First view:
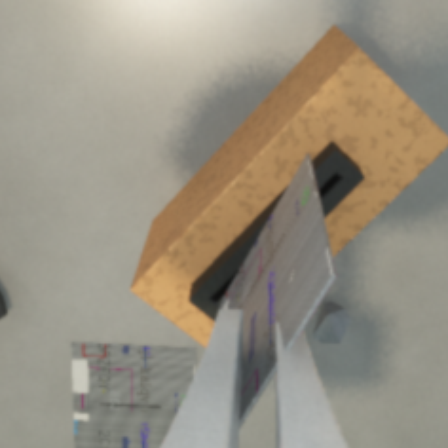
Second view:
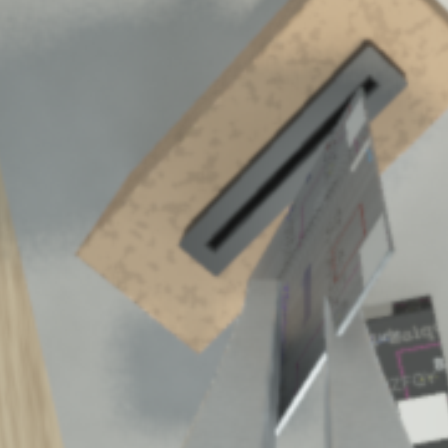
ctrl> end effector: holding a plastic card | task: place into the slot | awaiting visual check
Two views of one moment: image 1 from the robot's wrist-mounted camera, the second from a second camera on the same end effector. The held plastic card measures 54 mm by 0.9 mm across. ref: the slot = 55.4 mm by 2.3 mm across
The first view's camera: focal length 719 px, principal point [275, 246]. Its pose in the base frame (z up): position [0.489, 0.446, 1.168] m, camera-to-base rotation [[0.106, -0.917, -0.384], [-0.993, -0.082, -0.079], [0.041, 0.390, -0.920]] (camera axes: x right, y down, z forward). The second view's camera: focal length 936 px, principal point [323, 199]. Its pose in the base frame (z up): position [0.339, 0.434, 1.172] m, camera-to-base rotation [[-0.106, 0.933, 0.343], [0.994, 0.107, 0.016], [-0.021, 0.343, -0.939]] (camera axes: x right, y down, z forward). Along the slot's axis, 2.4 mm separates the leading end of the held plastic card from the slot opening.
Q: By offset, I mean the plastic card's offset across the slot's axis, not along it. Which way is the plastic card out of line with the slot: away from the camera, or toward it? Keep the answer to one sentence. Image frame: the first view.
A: It is out of line toward the camera.
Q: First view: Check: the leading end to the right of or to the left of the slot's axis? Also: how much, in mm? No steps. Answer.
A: 2.9 mm left
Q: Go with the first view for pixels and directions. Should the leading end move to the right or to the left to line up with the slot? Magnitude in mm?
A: 2.9 mm right
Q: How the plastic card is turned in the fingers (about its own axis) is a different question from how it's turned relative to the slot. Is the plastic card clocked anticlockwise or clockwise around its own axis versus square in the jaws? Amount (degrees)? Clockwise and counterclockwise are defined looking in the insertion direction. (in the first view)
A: 29 degrees clockwise
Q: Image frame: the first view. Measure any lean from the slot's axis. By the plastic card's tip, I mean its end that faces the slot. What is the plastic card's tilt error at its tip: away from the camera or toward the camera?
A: The tip is off by 2° away from the camera.
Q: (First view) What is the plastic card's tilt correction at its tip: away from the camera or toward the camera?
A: The tip needs 2° toward the camera.
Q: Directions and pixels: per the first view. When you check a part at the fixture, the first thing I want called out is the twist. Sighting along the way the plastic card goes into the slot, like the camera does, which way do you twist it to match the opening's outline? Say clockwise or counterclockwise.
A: clockwise
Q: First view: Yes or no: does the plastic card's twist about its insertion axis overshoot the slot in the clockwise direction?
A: No
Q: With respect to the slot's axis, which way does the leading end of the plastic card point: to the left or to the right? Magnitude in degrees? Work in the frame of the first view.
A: 2 degrees right
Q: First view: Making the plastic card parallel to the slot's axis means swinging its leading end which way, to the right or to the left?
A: left
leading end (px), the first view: [263, 231]
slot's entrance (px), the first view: [273, 241]
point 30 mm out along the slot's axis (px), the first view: [278, 284]
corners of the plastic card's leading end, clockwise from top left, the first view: [304, 156], [307, 158], [224, 300], [222, 299]
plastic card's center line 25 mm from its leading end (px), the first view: [262, 264]
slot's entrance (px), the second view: [289, 167]
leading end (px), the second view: [303, 187]
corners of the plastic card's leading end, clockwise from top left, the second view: [356, 91], [360, 93], [253, 277], [249, 275]
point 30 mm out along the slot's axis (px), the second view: [280, 214]
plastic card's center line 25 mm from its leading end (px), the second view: [301, 231]
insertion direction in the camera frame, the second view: [0.02, -0.34, 0.94]
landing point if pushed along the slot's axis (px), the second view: [303, 184]
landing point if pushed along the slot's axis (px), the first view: [263, 228]
